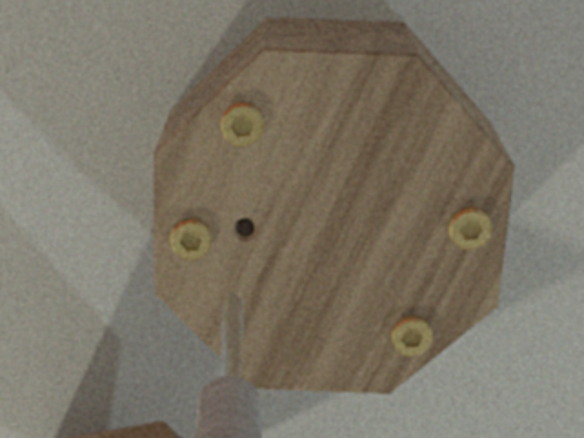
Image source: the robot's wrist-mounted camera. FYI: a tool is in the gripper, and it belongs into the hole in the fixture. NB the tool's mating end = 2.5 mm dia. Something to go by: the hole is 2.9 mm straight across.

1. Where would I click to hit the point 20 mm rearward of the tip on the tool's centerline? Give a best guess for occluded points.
[231, 359]

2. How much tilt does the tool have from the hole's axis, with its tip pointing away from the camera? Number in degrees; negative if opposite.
-2

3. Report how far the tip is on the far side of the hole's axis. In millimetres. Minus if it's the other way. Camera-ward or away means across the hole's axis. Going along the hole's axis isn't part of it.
+0.6

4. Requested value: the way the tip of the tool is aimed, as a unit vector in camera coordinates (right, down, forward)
[0.00, -0.47, 0.88]

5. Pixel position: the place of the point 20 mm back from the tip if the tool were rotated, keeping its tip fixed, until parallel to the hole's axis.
[225, 354]

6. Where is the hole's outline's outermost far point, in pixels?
[243, 238]

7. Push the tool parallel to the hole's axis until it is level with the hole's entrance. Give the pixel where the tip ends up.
[241, 231]

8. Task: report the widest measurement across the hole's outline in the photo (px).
20

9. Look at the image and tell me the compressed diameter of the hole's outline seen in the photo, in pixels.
19

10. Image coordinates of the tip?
[233, 293]

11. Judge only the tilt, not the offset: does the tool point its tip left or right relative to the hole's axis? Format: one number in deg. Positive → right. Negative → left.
-2

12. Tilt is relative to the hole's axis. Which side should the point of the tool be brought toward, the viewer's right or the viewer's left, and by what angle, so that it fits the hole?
The viewer's right, 2°

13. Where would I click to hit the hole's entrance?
[244, 228]

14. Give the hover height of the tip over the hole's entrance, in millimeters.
25.4
